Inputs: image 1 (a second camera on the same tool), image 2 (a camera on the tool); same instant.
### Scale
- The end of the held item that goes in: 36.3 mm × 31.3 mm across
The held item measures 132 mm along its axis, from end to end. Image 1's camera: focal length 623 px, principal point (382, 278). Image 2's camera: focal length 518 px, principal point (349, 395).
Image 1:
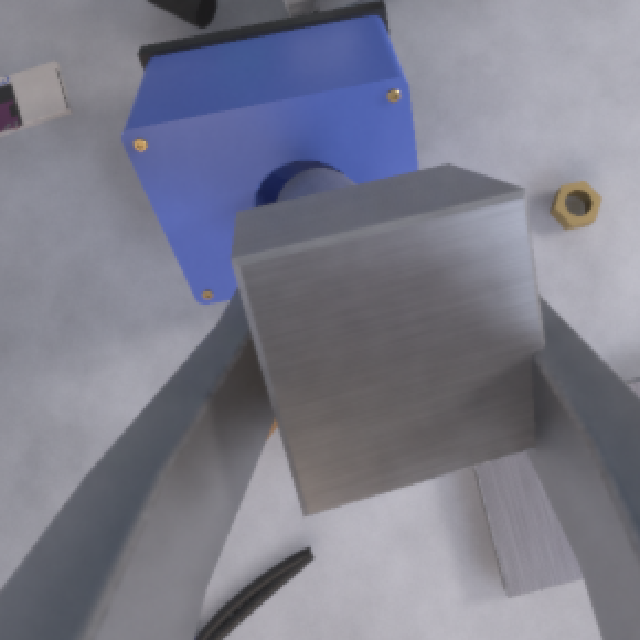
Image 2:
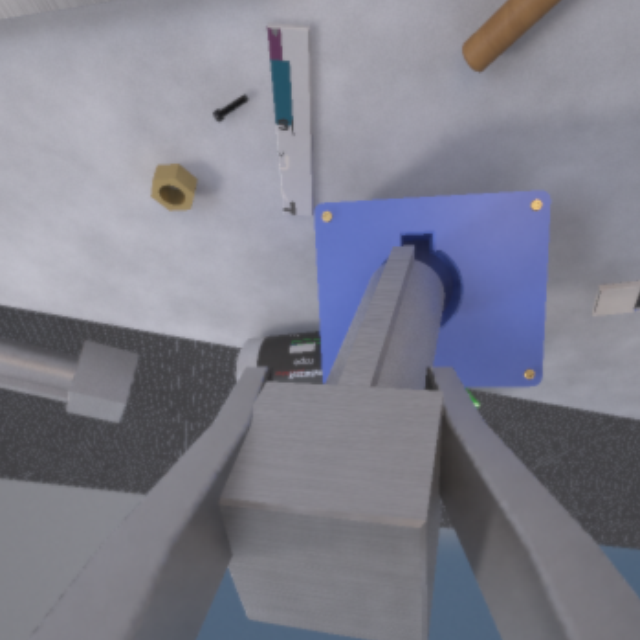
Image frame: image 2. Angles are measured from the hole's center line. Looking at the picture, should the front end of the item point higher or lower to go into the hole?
lower

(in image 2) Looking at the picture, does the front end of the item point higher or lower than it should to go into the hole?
higher

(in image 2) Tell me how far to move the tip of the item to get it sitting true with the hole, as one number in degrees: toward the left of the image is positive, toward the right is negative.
6°

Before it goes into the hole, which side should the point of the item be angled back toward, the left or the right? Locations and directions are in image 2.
It should be angled back toward the left.

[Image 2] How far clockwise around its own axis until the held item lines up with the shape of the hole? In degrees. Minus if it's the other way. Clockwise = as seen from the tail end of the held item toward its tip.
-1
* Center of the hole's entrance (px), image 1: (306, 206)
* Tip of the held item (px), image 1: (320, 212)
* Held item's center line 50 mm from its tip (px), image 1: (339, 244)
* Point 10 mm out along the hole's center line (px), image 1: (307, 222)
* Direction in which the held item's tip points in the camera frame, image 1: [-0.20, -0.27, 0.94]
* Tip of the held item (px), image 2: (405, 295)
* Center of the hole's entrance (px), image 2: (417, 291)
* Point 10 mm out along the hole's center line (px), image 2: (418, 292)
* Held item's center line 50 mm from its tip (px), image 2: (385, 364)
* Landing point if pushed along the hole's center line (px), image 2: (405, 294)
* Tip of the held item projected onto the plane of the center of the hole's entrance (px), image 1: (319, 200)
